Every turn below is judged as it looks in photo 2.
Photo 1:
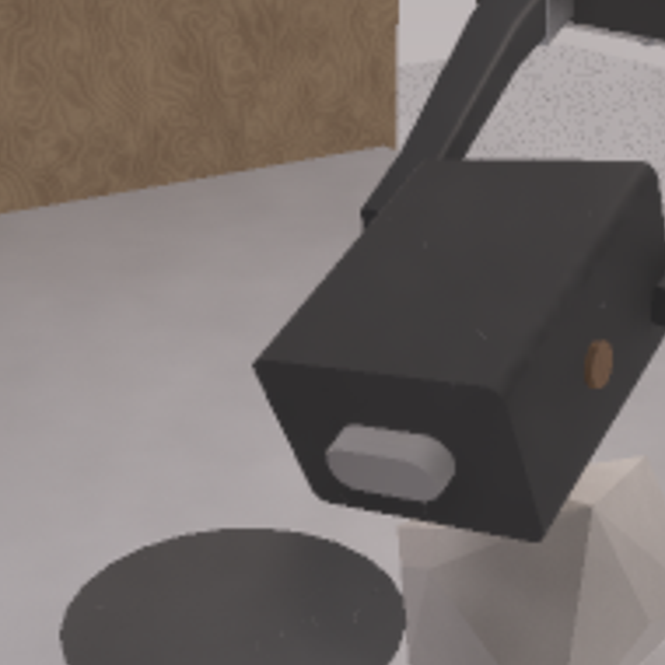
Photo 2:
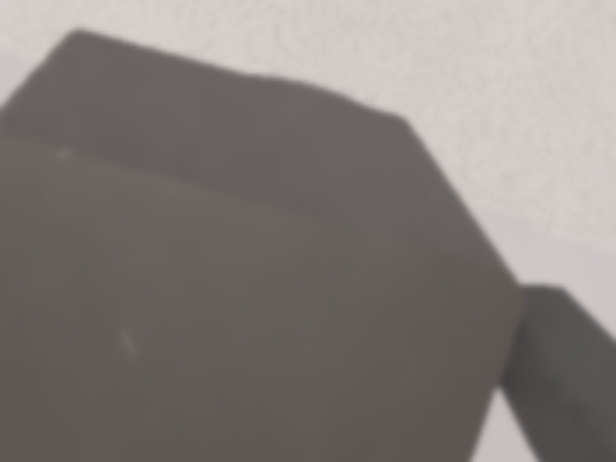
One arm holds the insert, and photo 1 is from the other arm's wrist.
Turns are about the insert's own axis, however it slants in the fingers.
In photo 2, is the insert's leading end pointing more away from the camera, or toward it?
Away
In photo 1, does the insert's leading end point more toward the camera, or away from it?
Toward
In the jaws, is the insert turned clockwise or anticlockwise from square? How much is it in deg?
13° clockwise
